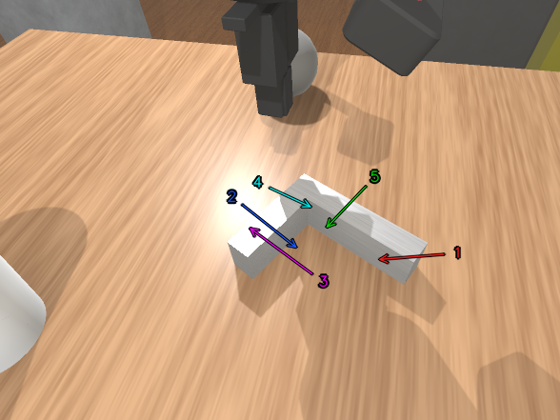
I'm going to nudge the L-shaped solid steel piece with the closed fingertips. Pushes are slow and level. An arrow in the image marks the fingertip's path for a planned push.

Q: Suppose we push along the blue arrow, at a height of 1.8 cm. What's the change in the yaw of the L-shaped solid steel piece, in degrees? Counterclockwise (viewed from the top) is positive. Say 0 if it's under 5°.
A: 29
